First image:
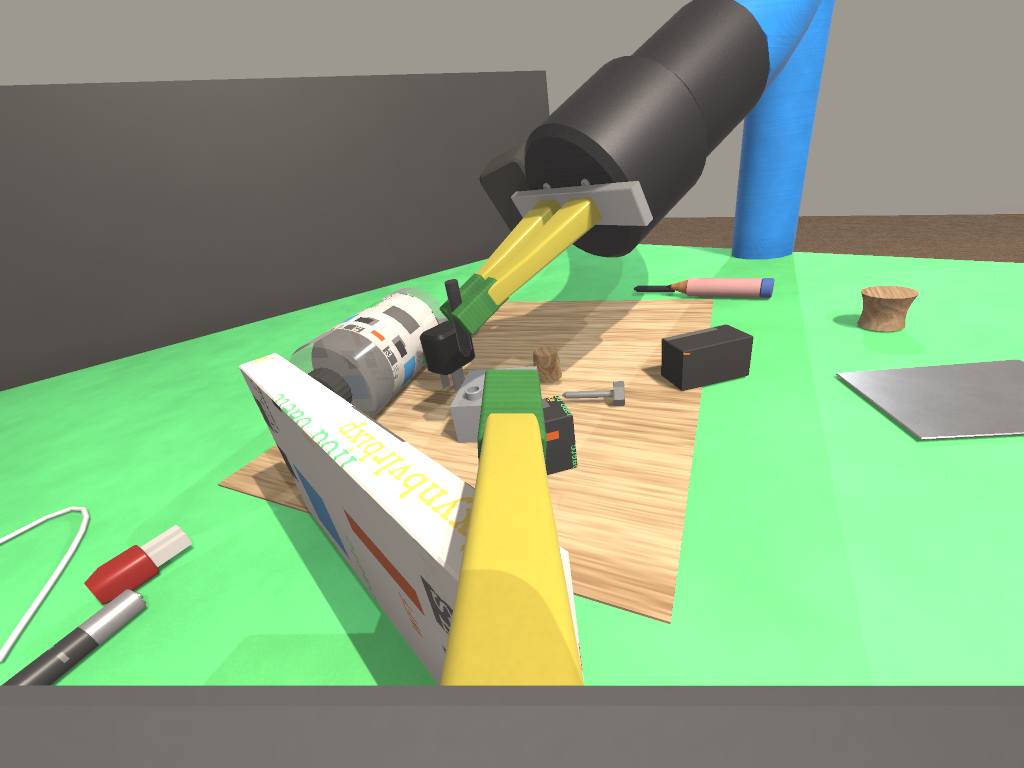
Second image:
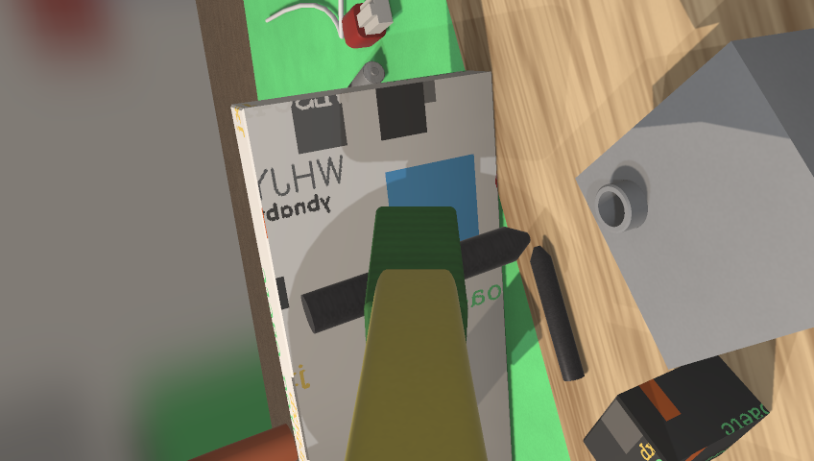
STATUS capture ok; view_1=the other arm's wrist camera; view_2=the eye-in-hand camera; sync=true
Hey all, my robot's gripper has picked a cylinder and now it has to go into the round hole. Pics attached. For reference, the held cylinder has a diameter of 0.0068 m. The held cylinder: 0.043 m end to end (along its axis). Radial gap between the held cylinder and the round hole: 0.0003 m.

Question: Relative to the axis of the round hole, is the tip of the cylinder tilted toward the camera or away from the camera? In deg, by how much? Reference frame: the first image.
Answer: Away, 6°

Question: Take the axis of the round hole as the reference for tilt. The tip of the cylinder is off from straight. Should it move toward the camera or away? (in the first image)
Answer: toward

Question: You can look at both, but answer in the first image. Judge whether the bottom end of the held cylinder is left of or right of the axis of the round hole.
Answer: Right

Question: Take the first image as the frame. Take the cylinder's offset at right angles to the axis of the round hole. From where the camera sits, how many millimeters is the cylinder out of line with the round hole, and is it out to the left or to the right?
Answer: 1 mm, to the right

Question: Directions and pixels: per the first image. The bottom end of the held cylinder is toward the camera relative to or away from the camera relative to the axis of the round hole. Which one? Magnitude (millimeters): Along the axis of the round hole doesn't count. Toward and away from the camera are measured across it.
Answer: 0 mm
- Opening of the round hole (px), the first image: (472, 389)
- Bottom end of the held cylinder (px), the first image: (467, 356)
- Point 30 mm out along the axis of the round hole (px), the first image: (462, 341)
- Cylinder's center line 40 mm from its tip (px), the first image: (452, 287)
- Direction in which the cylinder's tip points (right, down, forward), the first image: [0.13, 0.83, 0.54]
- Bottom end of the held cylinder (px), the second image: (527, 237)
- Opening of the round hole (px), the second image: (611, 209)
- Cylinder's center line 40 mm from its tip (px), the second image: (325, 308)
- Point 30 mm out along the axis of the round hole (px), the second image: (486, 244)
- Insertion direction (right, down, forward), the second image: [0.88, -0.23, 0.41]
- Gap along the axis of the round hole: 21 mm
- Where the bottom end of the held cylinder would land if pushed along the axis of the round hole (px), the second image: (612, 213)
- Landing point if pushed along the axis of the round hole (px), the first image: (474, 389)
